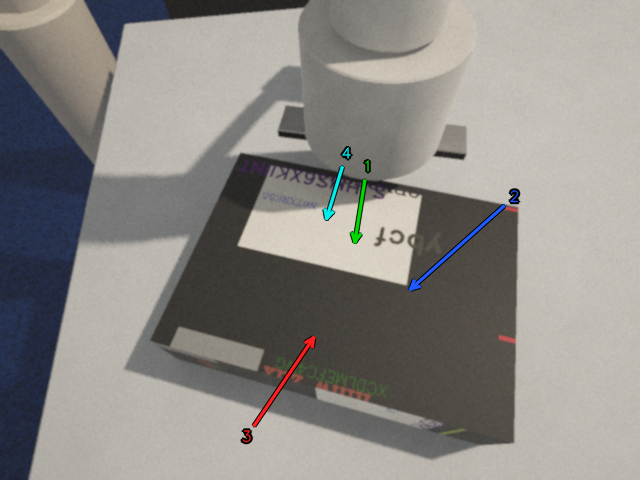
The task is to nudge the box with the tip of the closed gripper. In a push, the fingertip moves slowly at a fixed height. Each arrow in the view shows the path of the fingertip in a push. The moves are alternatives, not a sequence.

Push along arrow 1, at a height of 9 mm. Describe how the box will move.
It slides along with almost no turn.

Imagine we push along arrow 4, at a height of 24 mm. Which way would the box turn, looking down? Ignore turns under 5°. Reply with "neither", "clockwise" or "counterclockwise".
counterclockwise

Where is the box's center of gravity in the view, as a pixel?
[347, 283]
